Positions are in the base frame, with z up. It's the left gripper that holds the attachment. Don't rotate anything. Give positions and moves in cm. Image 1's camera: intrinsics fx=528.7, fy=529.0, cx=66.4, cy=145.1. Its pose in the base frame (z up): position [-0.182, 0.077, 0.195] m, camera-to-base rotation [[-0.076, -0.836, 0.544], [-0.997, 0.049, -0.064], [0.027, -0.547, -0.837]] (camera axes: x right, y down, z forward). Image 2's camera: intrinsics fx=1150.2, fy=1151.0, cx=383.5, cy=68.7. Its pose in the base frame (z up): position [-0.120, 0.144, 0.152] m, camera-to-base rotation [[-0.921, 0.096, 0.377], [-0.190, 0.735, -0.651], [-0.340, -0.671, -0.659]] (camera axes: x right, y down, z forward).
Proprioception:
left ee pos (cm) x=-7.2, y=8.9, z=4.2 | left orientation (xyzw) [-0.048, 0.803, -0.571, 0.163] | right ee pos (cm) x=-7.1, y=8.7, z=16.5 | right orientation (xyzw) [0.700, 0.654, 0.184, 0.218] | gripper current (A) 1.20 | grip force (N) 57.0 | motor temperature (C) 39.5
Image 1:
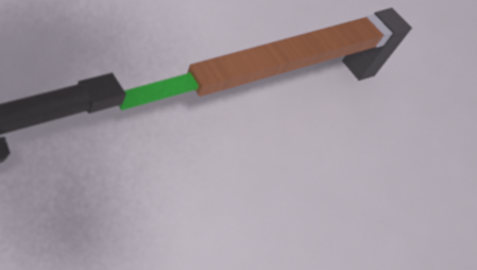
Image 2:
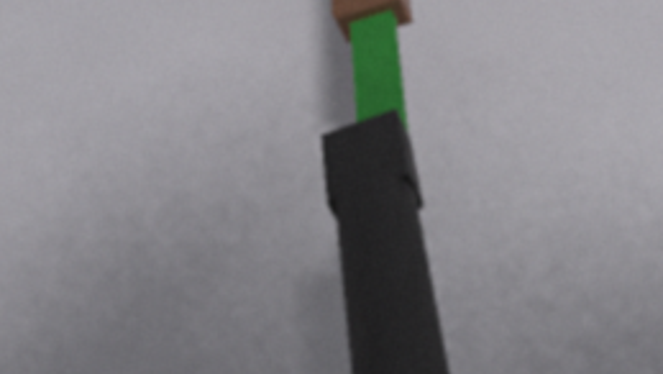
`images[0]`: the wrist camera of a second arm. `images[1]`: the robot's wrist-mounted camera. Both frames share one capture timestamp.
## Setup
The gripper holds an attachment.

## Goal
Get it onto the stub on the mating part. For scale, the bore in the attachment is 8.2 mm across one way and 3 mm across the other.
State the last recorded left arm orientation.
[-0.048, 0.803, -0.571, 0.163]
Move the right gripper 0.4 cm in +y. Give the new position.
x=-7.1, y=9.1, z=16.5
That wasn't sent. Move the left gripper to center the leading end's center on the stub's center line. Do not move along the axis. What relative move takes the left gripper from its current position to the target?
x=0.0, y=0.0, z=-0.9
